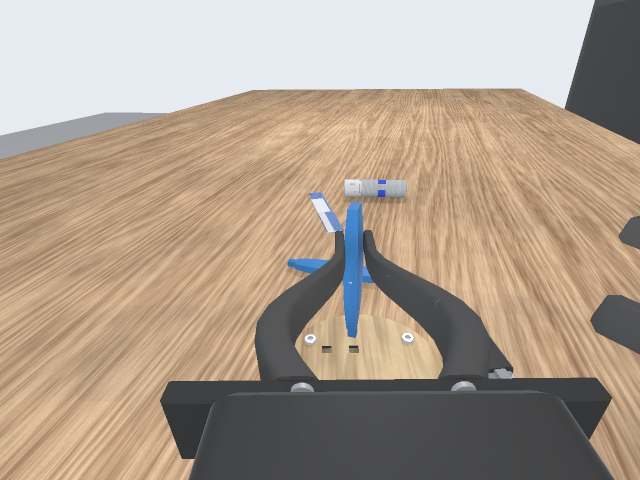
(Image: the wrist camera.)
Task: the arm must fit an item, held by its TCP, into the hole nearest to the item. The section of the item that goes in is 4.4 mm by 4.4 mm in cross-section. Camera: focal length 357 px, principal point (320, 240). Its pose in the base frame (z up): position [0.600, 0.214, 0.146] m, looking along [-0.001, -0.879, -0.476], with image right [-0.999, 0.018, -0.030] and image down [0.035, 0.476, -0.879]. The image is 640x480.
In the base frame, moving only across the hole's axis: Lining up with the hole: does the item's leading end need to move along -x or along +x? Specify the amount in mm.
-x, 1 mm

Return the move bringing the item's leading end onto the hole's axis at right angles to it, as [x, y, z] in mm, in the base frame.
[-0.6, 3.2, 0.0]

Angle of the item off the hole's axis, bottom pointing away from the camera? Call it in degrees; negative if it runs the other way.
0

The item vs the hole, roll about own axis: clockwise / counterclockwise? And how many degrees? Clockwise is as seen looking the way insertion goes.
Unclear from this view: probably between 36 deg clockwise and 1 deg counterclockwise. A closer look or another angle would help.

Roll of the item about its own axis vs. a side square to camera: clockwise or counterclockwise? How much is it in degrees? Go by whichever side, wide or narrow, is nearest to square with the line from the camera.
Unclear from this view: probably between 29 deg clockwise and 8 deg counterclockwise. A closer look or another angle would help.

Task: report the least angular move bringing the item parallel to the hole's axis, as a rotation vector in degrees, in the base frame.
[0, 0, 0]

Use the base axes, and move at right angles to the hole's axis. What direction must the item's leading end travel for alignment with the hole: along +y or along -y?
+y

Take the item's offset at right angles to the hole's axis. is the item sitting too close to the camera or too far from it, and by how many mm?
too far from the camera, 3 mm

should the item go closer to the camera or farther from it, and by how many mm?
closer to the camera, 3 mm

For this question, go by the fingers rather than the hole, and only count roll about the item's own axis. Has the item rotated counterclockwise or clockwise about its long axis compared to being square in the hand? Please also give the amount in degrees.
Hard to tell from this view: somewhere between 47 deg clockwise and 10 deg clockwise. A closer look or another angle would help.

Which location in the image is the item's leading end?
(352, 334)

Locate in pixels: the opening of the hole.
(353, 349)

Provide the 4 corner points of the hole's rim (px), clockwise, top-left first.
(348, 345), (358, 345), (359, 352), (349, 352)

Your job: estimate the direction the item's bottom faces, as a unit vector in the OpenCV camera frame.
[0.03, 0.88, 0.48]

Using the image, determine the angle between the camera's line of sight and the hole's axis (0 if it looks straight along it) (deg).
45 deg

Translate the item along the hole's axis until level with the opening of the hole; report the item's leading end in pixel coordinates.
(352, 344)
